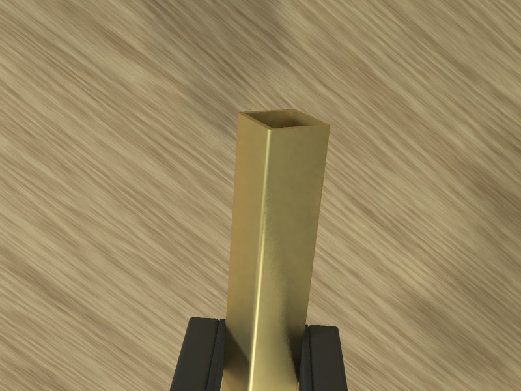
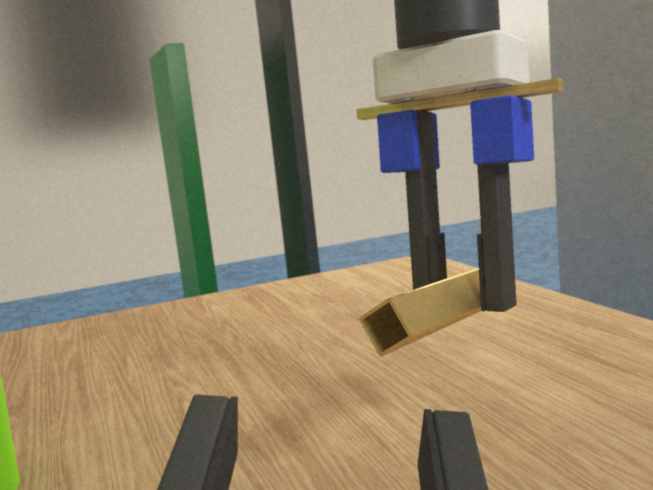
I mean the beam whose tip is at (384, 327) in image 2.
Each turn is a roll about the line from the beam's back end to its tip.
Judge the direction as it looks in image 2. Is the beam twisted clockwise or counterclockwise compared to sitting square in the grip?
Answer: counterclockwise
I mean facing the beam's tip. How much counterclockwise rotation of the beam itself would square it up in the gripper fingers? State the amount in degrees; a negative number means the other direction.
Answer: -30.4
